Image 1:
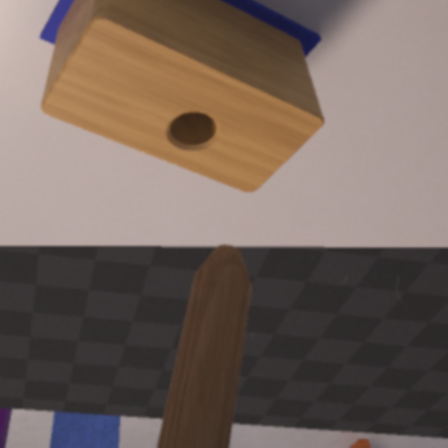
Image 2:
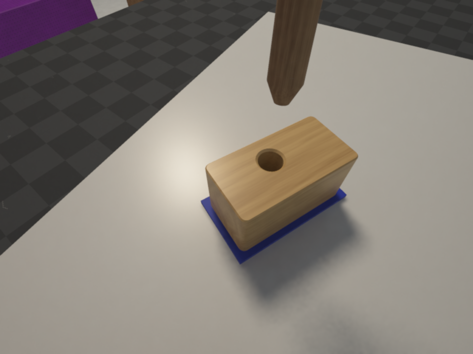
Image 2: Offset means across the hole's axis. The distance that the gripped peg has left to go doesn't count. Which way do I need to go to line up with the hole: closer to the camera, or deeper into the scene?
Deeper into the scene.
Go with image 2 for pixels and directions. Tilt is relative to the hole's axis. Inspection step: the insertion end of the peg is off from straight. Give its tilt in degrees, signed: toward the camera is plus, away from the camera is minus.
15°
